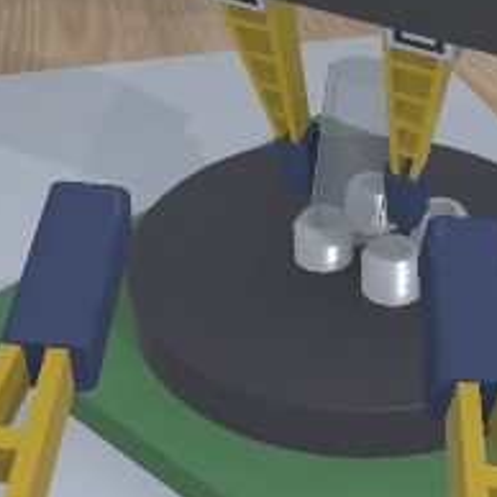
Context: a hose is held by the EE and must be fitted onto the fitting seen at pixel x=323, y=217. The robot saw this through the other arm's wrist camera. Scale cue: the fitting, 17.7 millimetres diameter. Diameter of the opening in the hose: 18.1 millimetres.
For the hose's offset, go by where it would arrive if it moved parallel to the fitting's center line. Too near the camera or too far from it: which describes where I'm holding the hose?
Too near the camera.
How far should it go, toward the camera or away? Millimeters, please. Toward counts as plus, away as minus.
-5.7 mm
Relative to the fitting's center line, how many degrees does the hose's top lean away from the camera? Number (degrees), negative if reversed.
2
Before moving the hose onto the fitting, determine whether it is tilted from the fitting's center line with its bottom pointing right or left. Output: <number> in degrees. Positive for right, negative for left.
-7
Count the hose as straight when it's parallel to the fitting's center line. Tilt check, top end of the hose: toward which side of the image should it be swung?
Left
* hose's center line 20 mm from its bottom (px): (357, 162)
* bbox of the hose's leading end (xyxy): [309, 203, 388, 245]
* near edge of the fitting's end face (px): (323, 230)
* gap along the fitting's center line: 1.5 mm
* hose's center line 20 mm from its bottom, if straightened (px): (349, 162)
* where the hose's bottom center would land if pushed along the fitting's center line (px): (348, 228)
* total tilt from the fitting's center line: 7 deg
